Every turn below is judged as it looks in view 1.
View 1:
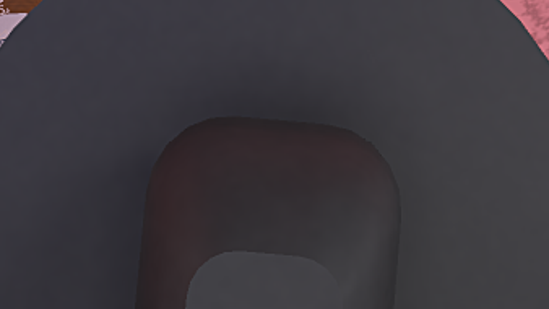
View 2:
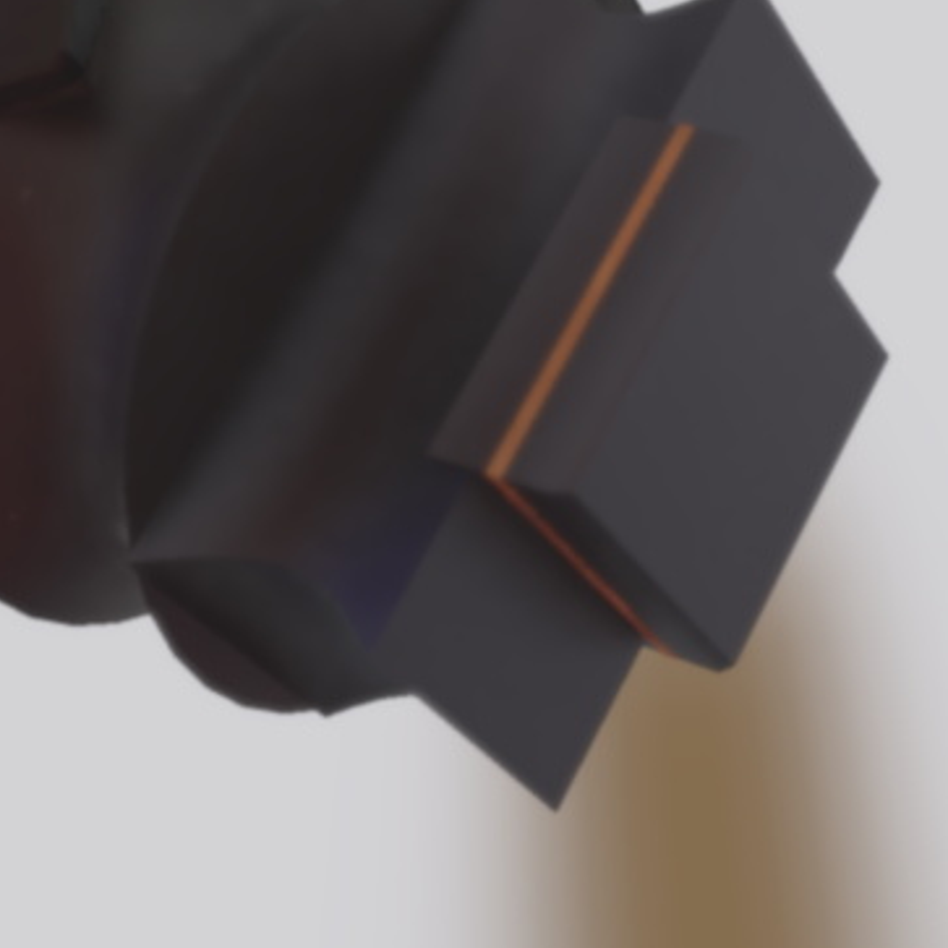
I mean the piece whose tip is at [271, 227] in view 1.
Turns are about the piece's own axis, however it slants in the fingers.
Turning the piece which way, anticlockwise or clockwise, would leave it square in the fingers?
anticlockwise

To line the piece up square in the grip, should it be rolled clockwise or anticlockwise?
anticlockwise
